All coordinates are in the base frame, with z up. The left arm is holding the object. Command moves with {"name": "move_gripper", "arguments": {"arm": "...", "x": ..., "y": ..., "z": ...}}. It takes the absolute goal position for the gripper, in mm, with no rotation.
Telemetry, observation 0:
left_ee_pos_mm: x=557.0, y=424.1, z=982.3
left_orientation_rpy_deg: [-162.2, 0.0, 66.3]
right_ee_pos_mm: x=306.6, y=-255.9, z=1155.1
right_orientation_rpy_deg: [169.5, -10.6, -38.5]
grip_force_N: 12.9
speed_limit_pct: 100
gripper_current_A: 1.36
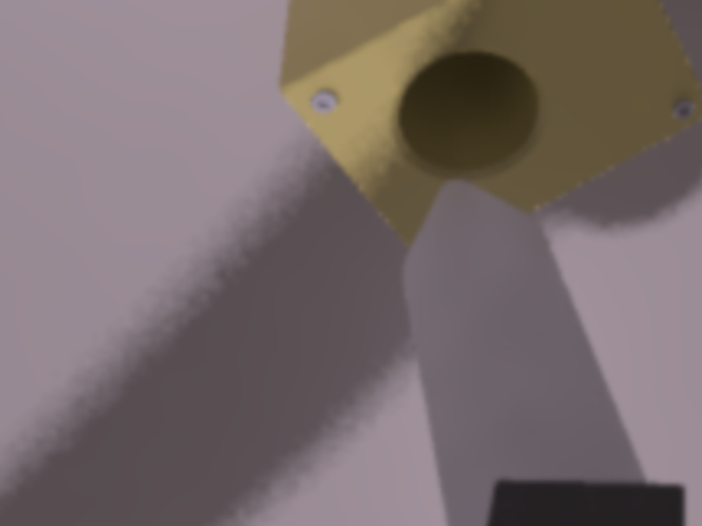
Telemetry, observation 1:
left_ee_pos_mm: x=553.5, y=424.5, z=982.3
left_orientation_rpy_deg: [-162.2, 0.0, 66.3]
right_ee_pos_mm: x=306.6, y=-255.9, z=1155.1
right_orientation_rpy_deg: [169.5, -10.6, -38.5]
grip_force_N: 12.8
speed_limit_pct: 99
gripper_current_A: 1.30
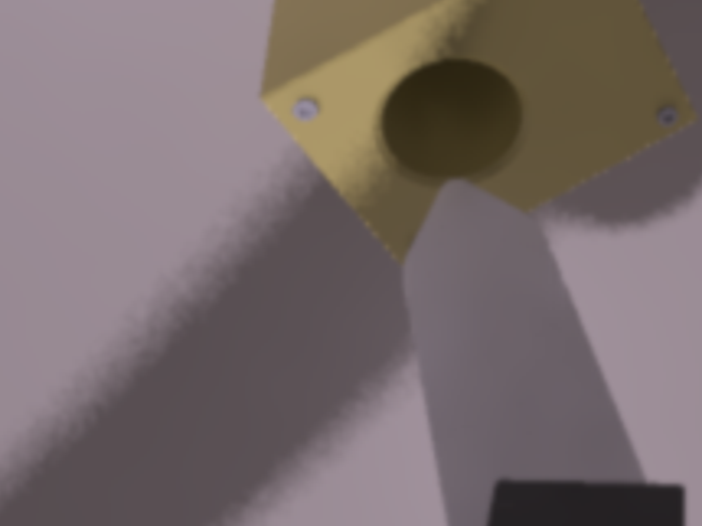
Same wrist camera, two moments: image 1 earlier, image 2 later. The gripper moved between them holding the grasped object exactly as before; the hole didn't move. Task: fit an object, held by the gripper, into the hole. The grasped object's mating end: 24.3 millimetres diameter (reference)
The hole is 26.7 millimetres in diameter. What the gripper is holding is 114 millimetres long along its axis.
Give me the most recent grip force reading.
12.8 N
